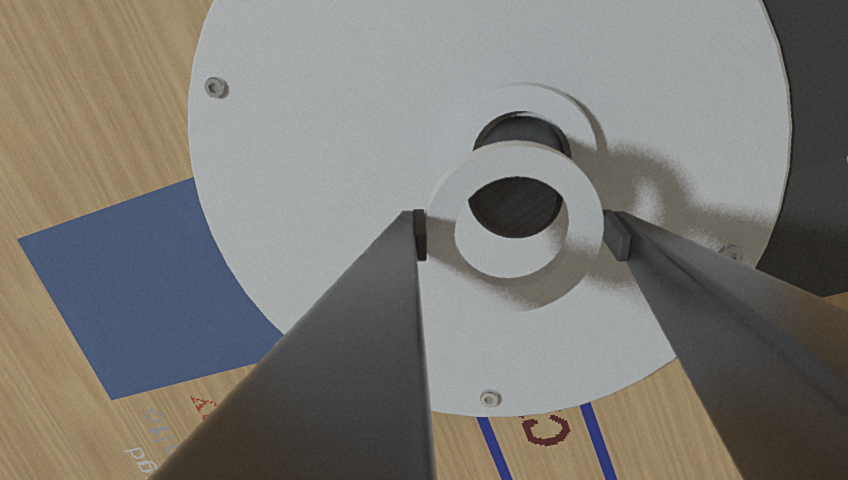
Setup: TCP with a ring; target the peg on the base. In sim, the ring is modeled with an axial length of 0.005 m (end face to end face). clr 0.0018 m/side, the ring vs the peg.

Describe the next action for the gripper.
Tilt the ring's tail end 12 degrees left and 2 degrees away from the camera, pivoting on its leading end. Move the ring 5 mm toward the camera. Then guide it straight on.
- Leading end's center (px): [511, 225]
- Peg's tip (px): [514, 196]
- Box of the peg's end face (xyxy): [473, 156, 556, 234]
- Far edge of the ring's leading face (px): [497, 302]
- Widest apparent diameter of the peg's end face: 83 px
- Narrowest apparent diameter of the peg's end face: 78 px
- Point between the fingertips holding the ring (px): [511, 220]
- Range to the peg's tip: 16.1 cm
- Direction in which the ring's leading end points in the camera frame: [-0.03, -0.38, 0.92]
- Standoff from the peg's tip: 5 mm
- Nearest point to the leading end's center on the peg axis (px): [512, 204]
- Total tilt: 12 degrees
